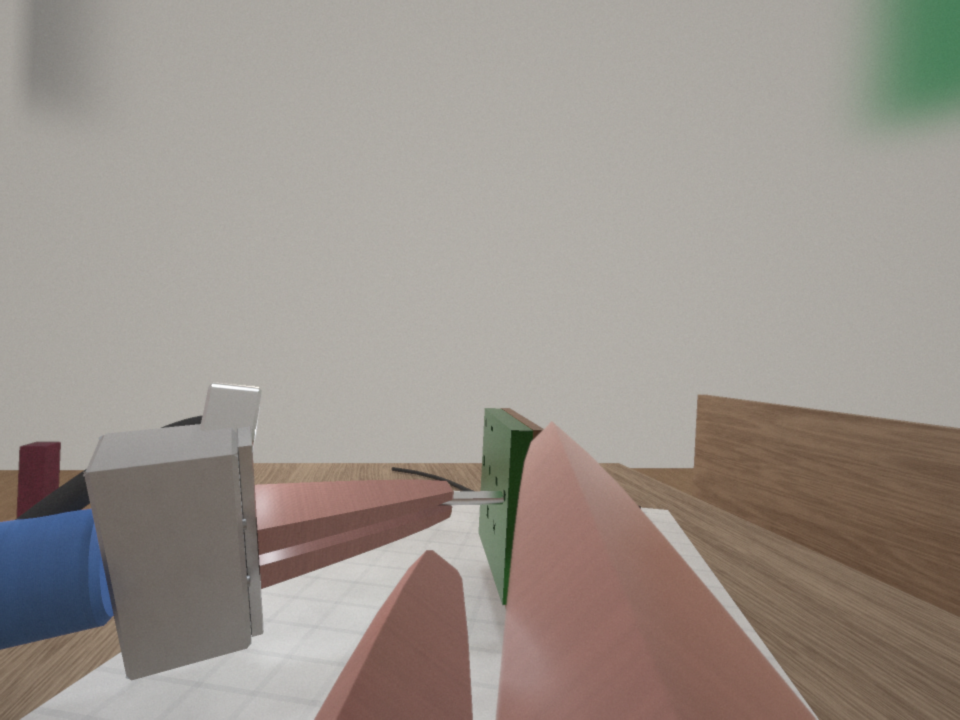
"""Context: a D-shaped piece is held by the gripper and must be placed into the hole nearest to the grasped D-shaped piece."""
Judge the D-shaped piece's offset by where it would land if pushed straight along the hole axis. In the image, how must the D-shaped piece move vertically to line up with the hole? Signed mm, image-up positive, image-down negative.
+2 mm

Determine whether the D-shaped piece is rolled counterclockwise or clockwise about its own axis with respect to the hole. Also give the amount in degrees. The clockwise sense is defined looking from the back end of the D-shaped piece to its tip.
Unclear from this view: somewhere between 44 deg clockwise and 9 deg clockwise. A closer look or another angle would help.

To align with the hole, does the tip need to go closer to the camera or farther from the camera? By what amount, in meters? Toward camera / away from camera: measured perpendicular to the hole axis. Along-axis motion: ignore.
Unclear from this view: probably between 0.010 m closer and 0.004 m farther. I'd look again from closer, or from another side.
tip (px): (502,497)
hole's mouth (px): (504,494)
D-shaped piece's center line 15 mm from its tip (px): (477,497)
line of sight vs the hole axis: 80 deg
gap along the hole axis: 0.002 m
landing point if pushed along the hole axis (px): (505,497)
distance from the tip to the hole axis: 0.003 m
